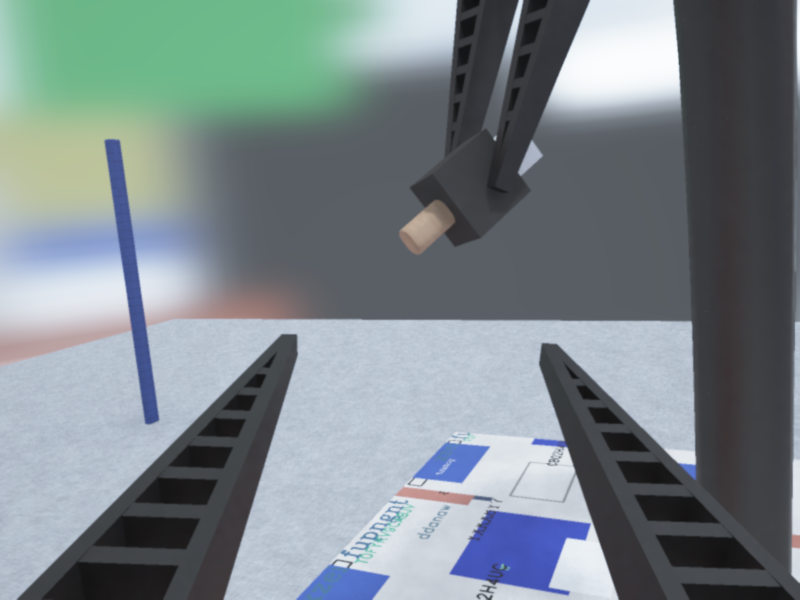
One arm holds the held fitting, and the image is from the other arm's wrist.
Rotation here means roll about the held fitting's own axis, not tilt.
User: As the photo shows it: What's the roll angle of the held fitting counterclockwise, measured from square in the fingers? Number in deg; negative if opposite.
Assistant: 14
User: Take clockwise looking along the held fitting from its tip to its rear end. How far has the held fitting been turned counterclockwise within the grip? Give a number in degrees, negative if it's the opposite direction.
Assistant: 14
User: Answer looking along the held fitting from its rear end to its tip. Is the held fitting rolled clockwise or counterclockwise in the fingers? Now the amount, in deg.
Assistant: clockwise, 14°
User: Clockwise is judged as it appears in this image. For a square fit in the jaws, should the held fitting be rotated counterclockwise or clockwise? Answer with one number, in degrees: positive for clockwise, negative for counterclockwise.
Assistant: 14
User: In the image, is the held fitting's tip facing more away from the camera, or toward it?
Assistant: toward
